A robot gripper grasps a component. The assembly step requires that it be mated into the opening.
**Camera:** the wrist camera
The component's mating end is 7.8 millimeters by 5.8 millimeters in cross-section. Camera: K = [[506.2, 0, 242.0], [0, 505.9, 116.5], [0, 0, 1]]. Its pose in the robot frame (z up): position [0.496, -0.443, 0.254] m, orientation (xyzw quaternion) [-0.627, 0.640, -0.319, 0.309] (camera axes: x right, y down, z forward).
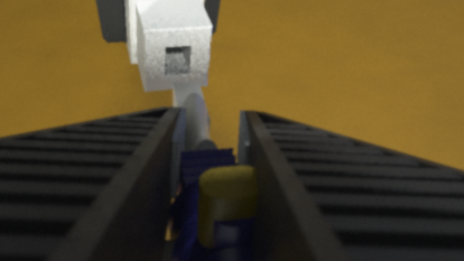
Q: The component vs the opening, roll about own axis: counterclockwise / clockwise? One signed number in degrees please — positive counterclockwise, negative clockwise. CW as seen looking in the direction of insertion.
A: 0

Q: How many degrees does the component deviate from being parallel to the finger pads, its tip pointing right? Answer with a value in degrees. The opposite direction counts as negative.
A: -11

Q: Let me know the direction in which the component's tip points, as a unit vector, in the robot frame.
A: [0.98, 0.19, -0.06]

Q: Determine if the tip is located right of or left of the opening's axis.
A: left

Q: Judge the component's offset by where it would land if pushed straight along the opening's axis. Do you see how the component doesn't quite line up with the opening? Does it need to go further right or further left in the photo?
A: It needs to go further right.

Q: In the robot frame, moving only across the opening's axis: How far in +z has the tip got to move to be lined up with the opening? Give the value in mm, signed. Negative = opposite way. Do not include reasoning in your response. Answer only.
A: +1

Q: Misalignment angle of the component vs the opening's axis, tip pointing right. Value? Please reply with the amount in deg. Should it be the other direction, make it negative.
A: +2

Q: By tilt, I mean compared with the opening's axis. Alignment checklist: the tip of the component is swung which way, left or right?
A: right

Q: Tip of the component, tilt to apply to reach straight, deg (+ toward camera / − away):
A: 10°

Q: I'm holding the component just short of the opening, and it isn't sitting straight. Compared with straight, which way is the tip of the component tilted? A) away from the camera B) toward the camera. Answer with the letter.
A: A

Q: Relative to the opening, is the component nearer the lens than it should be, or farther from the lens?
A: Farther

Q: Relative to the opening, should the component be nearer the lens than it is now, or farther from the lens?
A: Nearer

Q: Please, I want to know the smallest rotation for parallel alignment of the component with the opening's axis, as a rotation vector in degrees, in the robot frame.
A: [2, -9, 4]

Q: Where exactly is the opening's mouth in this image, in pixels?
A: [177, 60]

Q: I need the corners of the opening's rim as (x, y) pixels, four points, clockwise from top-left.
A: [165, 47], [191, 45], [189, 73], [164, 75]

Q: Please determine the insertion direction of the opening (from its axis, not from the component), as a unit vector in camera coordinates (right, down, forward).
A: [-0.28, -0.66, 0.70]

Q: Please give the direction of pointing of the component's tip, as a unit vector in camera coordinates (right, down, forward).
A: [-0.21, -0.54, 0.81]

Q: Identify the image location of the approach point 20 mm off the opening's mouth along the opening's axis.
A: [196, 115]

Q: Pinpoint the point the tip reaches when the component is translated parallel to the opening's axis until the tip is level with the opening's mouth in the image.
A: [175, 64]

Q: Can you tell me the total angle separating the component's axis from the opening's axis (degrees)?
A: 10°
